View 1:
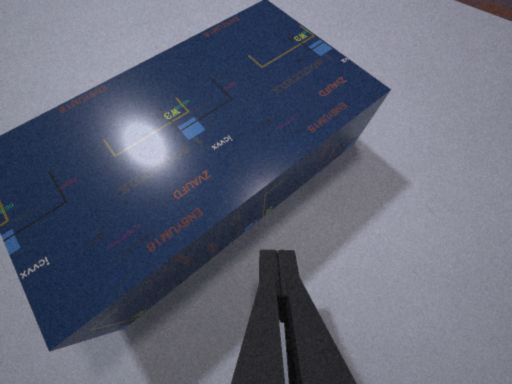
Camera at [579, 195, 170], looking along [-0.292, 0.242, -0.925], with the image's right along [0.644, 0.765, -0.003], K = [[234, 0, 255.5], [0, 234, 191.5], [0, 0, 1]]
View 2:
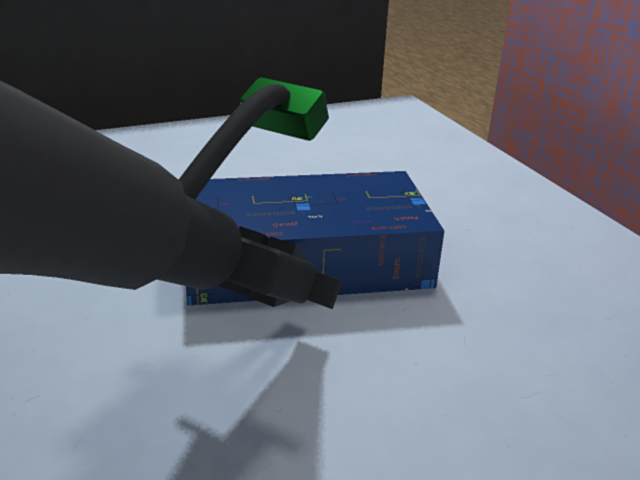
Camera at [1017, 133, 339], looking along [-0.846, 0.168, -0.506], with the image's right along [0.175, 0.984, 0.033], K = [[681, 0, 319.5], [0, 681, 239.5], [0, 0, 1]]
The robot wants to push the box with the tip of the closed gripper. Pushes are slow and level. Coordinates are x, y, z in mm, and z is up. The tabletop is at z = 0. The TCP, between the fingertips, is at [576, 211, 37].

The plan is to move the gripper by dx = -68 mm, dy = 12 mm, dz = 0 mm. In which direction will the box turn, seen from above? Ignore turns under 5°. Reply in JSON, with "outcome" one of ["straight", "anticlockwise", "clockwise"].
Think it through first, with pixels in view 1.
The push goes from [276, 263] to [218, 166].
In view 1, it goes mostly up.
The center of mass is at [202, 146]. Projected to the push's height, it's at [200, 140].
The push's line passes through the center of mass.
Pushing up, through the center of mass, slides it with almost no turn.
Answer: {"outcome": "straight"}
